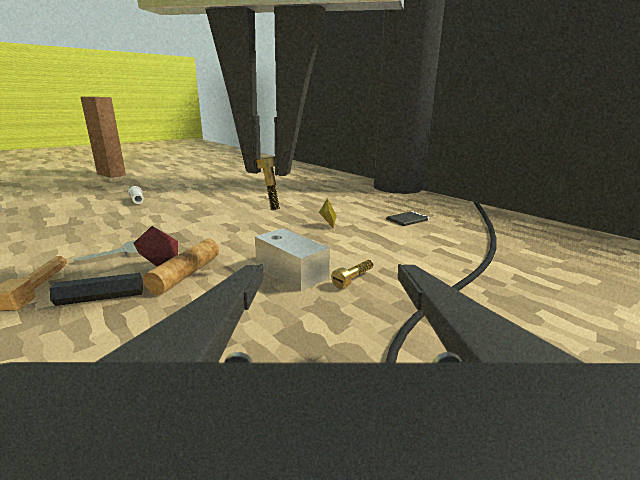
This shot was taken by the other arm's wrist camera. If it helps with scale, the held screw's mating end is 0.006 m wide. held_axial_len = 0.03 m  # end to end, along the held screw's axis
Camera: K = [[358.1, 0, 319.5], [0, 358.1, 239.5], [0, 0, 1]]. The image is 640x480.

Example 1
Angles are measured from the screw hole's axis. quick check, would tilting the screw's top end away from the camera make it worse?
yes

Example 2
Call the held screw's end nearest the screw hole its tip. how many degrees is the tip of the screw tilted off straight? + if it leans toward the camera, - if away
+7°

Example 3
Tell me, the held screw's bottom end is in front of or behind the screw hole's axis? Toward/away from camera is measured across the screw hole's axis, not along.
In front

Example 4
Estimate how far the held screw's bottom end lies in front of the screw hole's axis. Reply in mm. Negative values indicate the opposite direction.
6.3

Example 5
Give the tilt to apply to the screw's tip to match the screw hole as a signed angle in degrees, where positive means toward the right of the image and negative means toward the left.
-8°

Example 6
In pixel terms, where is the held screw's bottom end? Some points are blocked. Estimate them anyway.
(275, 209)

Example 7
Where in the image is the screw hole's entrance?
(276, 237)

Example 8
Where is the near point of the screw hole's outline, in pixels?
(276, 239)

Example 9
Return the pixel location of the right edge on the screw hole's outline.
(282, 237)

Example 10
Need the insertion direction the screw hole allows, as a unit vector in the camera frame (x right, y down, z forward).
[-0.02, 0.93, 0.37]

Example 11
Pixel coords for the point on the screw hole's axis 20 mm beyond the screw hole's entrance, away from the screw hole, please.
(275, 206)

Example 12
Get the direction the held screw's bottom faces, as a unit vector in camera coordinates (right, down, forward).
[0.14, 0.95, 0.27]

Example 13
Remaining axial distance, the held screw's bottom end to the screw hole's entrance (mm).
20.2 mm

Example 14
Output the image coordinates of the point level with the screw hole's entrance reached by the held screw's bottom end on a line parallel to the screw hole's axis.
(276, 241)

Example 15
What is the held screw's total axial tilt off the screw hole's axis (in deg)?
11
